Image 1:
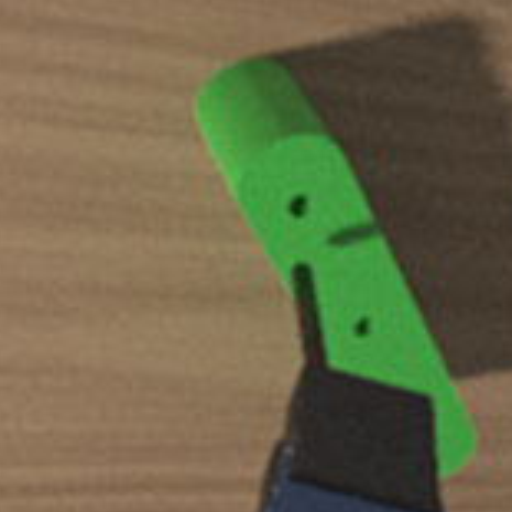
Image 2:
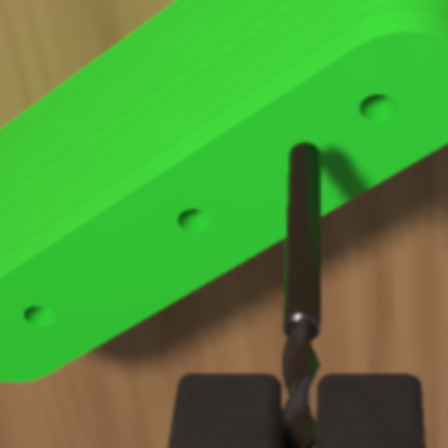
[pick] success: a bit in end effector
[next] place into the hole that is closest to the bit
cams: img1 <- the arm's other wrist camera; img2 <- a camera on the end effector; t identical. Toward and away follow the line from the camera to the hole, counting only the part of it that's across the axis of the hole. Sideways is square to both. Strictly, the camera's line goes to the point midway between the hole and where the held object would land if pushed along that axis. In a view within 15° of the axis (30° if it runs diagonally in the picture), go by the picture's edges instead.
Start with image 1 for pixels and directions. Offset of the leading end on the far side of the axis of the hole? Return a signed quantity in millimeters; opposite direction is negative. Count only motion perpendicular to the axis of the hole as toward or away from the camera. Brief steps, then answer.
Image 1: leading end at (301, 270), hole at (300, 206)
Image 2: leading end at (305, 154), hole at (378, 108)
Let g be the gap along the axis, d the offset away from image 1's camera, and s the offset to the right in image 1
s ≈ -4.2 mm
In image 1 it looks 7.5 mm out along the axis: 0.57 g + 0.82 d + 0.02 s = 7.5
In image 2 it looks -6.9 mm across the axis (right is positive): -0.77 d + 0.64 s = -6.9
Solving: g = 5.4 mm, d = 5.5 mm
=> 5.5
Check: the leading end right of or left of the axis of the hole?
left
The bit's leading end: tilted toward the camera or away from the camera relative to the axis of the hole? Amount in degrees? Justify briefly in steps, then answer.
Leading end at (301, 270)
20 mm back along its center line: (314, 352)
If it were straight, that would be at (348, 357)
The difference has a component of 18.4 px toward the camera
At about 6.09 px/mm, that's 18.4 / 6.09 = 3.0 mm
Its back end leans asin(3.0 / 20) = 9° that way, so its leading end points away from the camera
=> away, 9°
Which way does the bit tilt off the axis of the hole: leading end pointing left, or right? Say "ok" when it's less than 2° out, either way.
right
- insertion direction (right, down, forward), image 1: [-0.32, -0.61, 0.73]
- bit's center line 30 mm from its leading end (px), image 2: (300, 370)
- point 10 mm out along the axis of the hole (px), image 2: (379, 187)
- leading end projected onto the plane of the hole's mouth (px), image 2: (305, 112)
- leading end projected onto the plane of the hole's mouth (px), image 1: (290, 249)
